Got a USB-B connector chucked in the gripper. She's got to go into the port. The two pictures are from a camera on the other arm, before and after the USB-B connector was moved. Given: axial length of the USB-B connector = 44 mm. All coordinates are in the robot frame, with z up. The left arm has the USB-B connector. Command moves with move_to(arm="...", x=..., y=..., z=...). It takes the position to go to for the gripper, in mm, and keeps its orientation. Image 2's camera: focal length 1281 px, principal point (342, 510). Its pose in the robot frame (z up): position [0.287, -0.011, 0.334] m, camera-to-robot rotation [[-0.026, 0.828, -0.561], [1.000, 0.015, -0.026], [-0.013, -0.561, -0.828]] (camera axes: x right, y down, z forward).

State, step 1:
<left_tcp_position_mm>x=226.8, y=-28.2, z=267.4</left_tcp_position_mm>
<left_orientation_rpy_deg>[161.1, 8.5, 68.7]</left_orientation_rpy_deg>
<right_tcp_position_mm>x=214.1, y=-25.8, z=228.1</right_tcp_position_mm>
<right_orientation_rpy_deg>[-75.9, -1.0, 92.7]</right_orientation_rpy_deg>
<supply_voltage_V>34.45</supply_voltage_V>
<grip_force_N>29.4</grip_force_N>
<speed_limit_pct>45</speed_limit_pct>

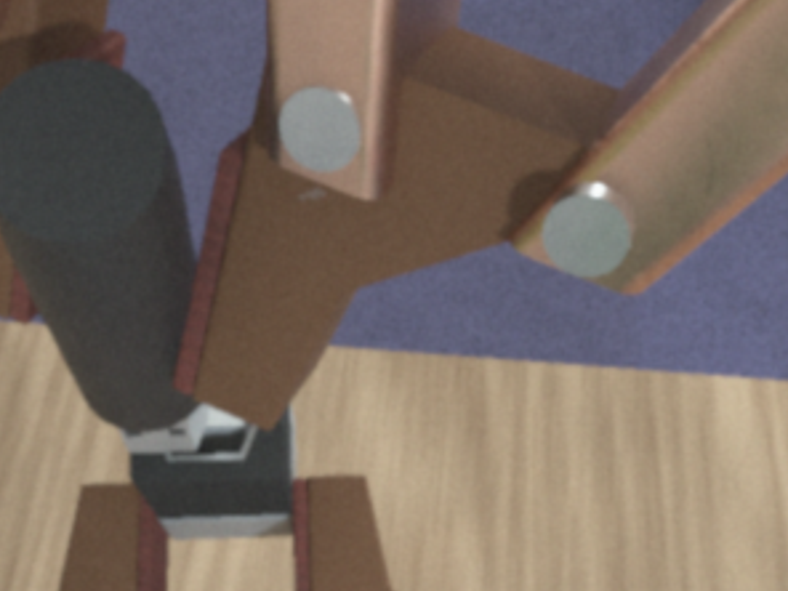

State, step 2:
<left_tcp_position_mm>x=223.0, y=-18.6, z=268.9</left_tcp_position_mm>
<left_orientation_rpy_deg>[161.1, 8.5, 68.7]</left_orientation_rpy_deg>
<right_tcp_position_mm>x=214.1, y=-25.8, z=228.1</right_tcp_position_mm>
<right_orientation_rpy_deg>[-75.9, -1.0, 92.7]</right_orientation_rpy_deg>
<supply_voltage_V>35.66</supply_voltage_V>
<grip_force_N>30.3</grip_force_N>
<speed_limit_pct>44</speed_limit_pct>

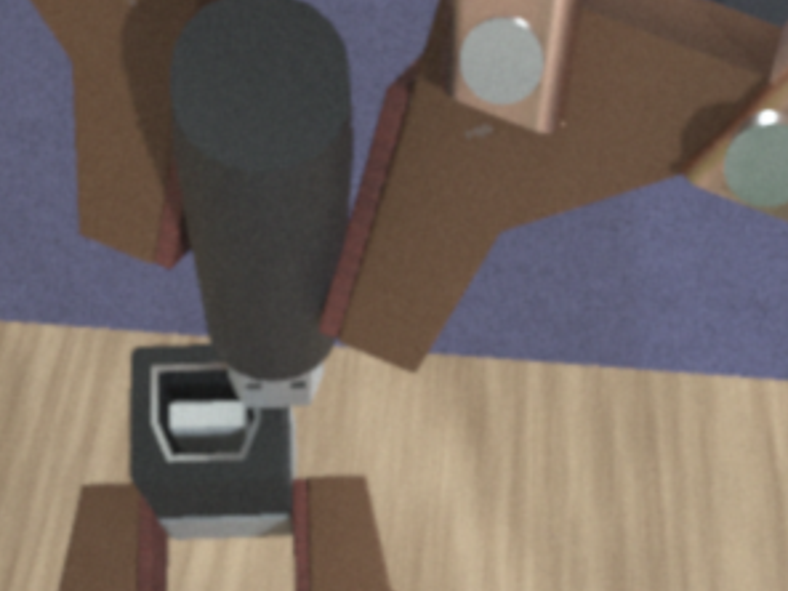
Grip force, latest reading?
30.3 N

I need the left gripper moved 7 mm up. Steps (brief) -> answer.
Now at x=223.0, y=-18.6, z=268.9
Move by x=0.0, y=0.0, z=7.0
x: 223.0 + 0.0 = 223.0
y: -18.6 + 0.0 = -18.6
z: 268.9 + 7.0 = 275.9
Answer: move_to(arm="left", x=223.0, y=-18.6, z=275.9)
